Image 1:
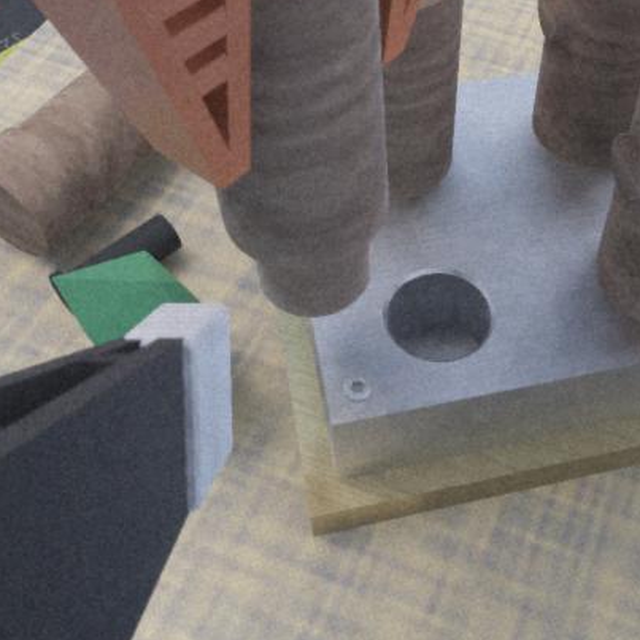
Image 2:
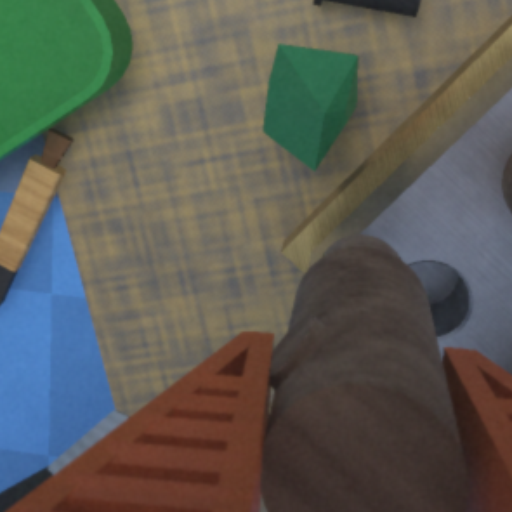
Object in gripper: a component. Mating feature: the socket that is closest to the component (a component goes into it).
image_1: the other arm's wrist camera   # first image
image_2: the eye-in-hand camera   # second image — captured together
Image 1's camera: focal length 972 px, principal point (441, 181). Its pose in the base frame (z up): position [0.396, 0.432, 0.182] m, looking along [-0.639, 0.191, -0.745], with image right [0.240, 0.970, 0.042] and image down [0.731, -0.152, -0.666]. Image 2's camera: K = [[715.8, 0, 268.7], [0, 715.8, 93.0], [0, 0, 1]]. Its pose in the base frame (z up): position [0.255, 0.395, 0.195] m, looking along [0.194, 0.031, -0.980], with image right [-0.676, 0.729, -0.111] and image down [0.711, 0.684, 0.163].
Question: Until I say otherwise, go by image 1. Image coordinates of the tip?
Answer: (316, 273)

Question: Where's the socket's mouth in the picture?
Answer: (439, 313)

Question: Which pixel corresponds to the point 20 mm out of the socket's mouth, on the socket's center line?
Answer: (444, 247)

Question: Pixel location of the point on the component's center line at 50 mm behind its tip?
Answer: (281, 38)

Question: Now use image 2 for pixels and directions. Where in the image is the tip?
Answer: (361, 275)

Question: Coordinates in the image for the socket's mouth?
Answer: (428, 301)

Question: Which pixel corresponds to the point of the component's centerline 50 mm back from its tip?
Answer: (361, 407)

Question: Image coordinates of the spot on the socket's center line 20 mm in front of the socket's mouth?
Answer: (438, 343)

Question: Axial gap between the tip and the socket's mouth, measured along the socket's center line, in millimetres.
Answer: 19.8 mm

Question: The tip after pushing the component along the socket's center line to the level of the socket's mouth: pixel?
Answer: (359, 241)

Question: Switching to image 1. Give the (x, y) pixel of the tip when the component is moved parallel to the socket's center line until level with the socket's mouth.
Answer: (322, 338)

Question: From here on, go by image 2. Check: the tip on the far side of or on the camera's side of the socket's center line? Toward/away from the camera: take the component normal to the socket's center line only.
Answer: camera's side

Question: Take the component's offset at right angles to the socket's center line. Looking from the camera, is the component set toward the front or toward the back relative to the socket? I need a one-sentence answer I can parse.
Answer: It is set toward the front.

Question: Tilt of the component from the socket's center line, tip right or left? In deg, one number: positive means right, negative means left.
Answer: 0

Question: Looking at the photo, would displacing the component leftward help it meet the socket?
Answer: No

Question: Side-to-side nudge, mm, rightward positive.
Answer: 14.0 mm

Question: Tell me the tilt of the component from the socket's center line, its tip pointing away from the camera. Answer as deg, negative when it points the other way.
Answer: 2

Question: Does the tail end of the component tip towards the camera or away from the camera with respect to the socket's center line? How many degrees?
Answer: towards, 2°

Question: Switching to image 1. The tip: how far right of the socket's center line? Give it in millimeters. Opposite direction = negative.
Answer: -21.5
